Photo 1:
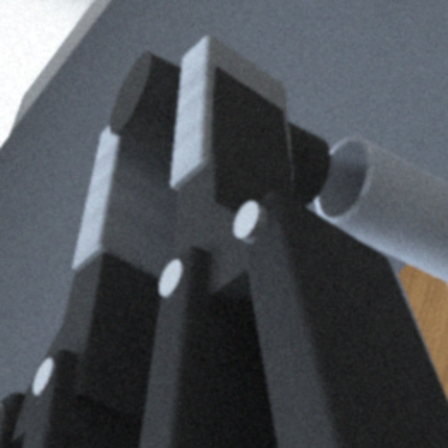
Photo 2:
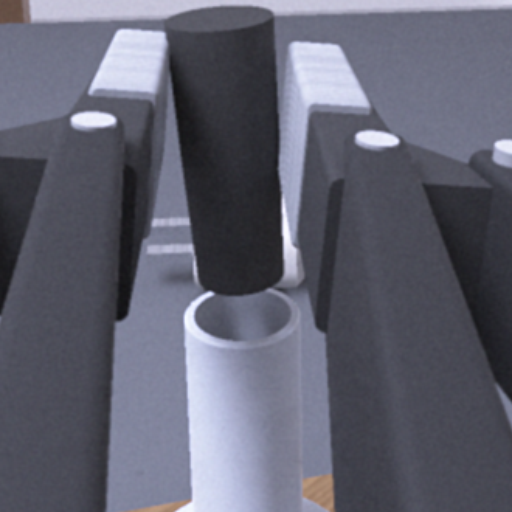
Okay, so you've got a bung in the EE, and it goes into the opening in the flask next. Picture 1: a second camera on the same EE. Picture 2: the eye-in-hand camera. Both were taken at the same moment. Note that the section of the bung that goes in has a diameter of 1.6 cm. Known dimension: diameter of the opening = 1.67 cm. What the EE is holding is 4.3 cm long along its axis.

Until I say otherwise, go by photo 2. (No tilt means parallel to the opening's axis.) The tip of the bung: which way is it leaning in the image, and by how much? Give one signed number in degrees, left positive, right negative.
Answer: -3°
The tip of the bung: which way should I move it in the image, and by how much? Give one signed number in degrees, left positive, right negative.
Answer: 3°
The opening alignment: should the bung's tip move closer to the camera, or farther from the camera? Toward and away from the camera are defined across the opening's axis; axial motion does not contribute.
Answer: farther
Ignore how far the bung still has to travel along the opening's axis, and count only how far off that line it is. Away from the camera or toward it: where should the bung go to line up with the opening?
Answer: Away from it
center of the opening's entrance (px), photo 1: (341, 178)
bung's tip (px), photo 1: (310, 171)
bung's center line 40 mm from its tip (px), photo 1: (145, 98)
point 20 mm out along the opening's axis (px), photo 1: (268, 141)
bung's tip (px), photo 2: (241, 273)
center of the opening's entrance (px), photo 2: (242, 313)
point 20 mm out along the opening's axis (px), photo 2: (239, 204)
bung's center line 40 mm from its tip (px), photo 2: (220, 39)
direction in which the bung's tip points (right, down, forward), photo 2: [0.07, 0.97, 0.24]
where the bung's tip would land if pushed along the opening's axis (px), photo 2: (242, 321)
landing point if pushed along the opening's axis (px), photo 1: (343, 187)
